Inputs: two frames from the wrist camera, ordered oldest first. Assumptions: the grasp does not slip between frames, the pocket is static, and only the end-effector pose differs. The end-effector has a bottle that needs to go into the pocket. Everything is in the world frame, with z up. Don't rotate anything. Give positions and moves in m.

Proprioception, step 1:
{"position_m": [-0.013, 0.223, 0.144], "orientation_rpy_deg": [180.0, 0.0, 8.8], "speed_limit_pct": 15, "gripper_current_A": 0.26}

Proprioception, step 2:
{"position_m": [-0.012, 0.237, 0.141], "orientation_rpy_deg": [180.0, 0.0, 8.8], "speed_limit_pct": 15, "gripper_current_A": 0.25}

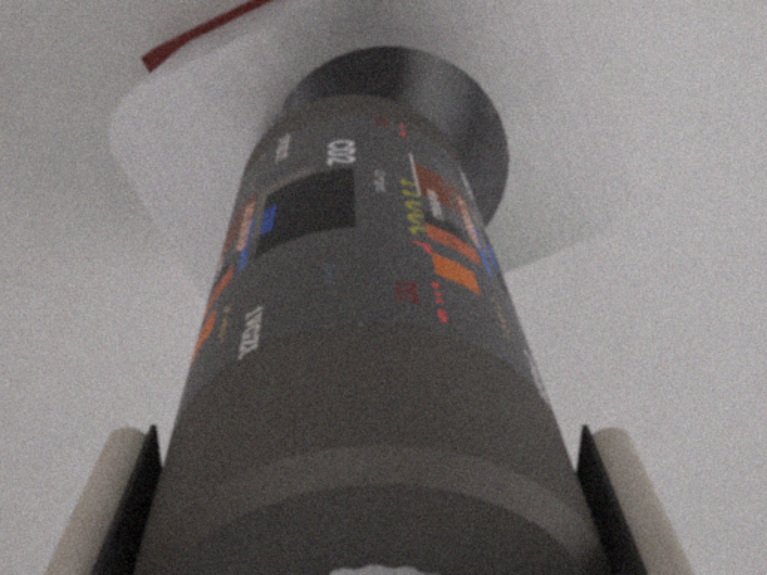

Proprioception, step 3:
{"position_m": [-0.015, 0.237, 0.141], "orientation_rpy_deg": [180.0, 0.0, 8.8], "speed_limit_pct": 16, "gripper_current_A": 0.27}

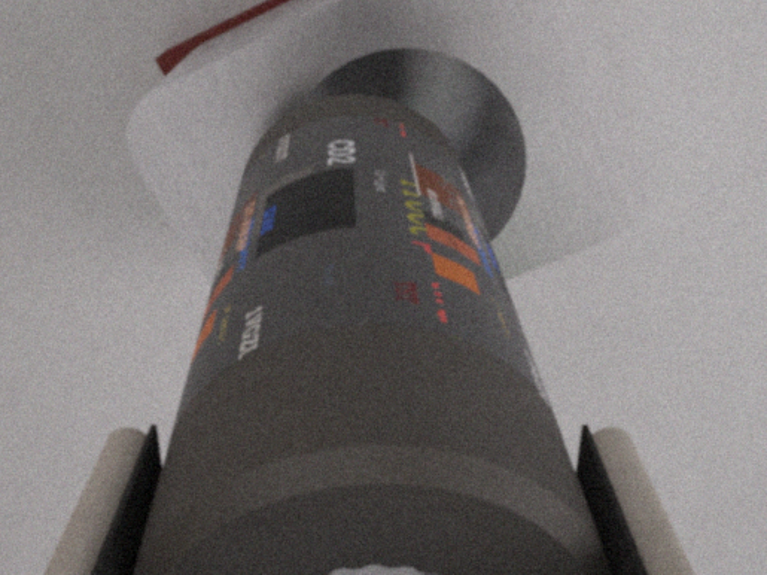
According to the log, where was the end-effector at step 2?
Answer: [-0.012, 0.237, 0.141]

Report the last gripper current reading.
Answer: 0.27 A

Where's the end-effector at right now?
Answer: [-0.015, 0.237, 0.141]

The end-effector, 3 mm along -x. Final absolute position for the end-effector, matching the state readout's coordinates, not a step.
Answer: [-0.018, 0.237, 0.141]
